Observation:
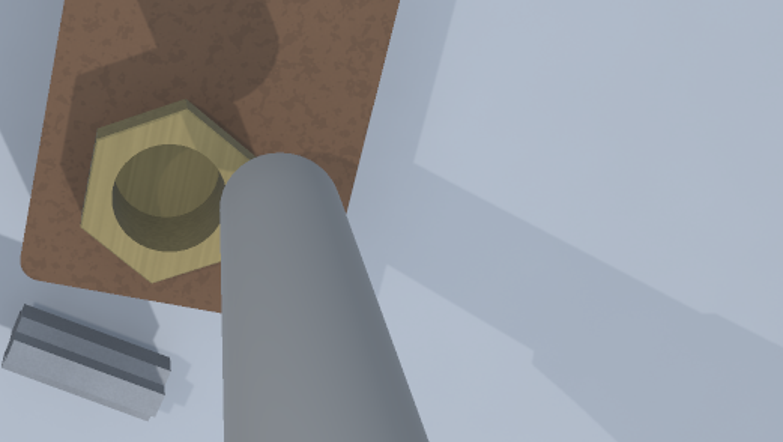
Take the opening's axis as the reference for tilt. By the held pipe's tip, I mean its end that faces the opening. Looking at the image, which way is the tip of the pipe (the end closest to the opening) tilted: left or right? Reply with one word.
right
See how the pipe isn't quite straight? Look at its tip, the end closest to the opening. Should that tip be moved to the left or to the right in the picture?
Left
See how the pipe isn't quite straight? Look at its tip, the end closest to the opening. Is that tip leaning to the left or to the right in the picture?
Right
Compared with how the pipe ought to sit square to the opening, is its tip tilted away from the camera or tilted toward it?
Away from the camera
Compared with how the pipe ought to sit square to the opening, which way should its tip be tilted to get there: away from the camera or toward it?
Toward it
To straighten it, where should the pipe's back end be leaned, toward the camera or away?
It should be leaned away from the camera.
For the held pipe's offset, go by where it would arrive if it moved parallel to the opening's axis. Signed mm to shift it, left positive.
24 mm
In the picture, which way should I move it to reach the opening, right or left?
left
